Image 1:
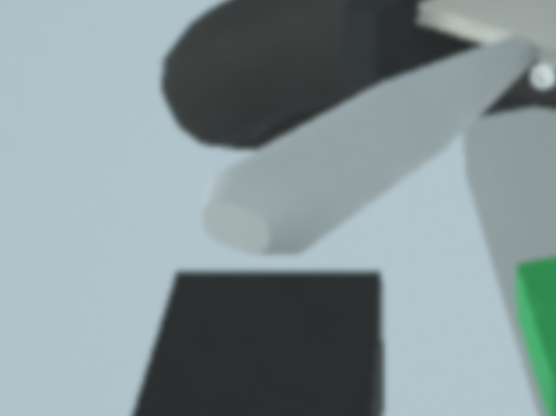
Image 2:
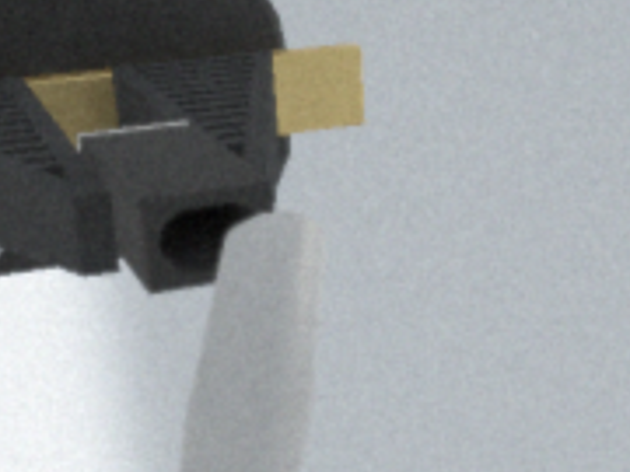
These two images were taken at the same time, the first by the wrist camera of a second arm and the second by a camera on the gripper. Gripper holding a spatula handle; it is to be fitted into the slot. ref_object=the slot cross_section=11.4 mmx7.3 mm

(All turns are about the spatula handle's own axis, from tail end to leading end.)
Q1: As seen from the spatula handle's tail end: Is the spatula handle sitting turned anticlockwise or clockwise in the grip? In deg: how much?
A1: 10.8° anticlockwise

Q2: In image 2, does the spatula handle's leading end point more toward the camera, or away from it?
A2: Away

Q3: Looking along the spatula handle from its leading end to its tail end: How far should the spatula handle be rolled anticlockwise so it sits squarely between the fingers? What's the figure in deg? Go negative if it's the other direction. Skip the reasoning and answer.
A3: 10.8
